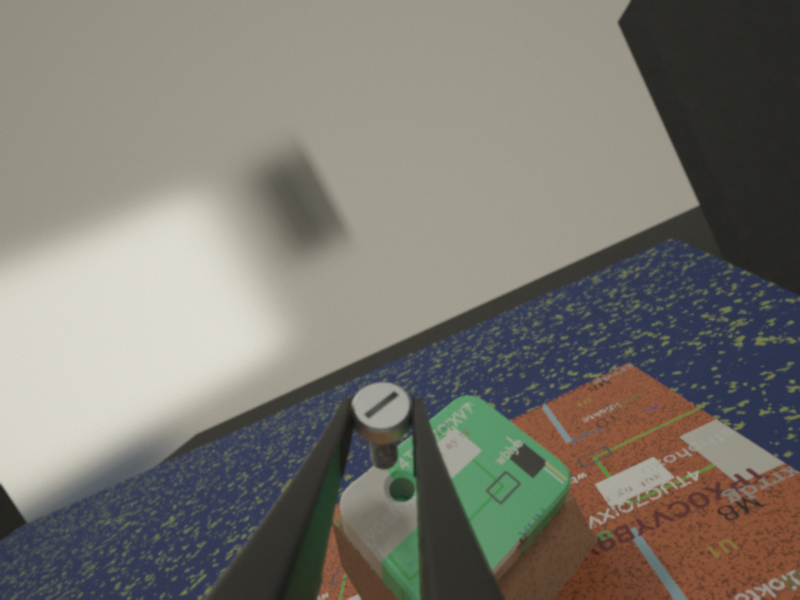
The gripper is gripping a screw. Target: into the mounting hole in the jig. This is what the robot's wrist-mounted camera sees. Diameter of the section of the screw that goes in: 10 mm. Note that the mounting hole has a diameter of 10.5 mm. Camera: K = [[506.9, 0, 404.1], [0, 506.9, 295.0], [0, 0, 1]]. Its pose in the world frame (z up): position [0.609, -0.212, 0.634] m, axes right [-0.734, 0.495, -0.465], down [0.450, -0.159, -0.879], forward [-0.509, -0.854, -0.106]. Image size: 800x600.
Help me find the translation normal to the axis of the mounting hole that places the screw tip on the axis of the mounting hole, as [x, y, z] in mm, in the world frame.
[-7.4, 0.6, -0.6]

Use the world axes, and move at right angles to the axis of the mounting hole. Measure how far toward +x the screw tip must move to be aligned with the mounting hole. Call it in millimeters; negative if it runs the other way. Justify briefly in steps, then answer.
Move to the right ≈ 6.2 mm, along [-0.76, 0.47, -0.44]
Move further from the camera ≈ 4.2 mm, along [-0.65, -0.55, 0.52]
x: 6.2 × -0.76 + 4.2 × -0.65 = -7.4 mm
=> -7.4

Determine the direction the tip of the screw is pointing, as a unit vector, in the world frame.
[0.00, -0.68, -0.73]

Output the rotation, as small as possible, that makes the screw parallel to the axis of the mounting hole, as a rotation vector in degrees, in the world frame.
[0, 0, 0]

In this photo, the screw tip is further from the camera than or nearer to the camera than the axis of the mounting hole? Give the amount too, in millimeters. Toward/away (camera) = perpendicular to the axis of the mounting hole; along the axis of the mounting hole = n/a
nearer, 4.2 mm

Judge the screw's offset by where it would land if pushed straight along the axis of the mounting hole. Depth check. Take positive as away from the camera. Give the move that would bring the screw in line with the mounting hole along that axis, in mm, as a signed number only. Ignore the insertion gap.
+4.2
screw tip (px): [384, 457]
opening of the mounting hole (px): [401, 487]
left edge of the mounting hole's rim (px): [388, 487]
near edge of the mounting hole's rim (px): [402, 499]
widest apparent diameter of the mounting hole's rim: 26 px
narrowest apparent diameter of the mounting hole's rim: 25 px
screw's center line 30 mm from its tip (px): [381, 406]
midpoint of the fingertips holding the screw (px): [383, 411]
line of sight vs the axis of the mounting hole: 28°
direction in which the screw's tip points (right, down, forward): [0.00, 0.75, 0.66]
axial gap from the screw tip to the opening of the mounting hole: 28.9 mm
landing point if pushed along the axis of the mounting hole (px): [386, 497]
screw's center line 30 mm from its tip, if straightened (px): [381, 406]
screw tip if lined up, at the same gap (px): [401, 446]
